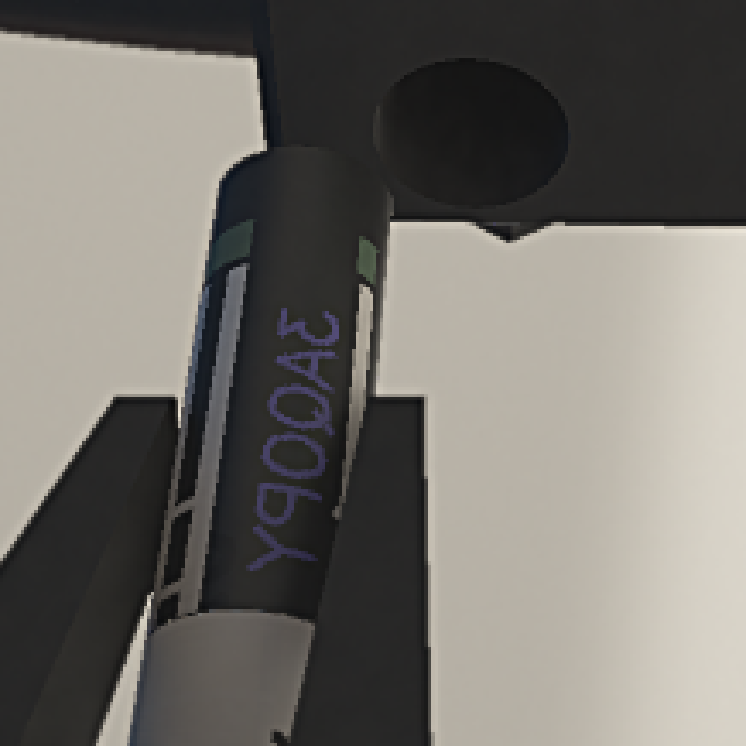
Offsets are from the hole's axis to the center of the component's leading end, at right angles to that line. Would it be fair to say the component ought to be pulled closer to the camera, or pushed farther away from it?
pulled
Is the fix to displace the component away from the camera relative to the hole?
No
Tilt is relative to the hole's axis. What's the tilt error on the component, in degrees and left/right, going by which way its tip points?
3° left
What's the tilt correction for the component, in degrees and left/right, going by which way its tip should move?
3° right
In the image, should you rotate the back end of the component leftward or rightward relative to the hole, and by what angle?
Leftward, 3°
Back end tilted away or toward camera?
away
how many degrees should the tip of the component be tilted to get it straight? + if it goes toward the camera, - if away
-10°
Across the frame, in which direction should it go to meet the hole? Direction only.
right
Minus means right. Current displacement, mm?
13.0 mm
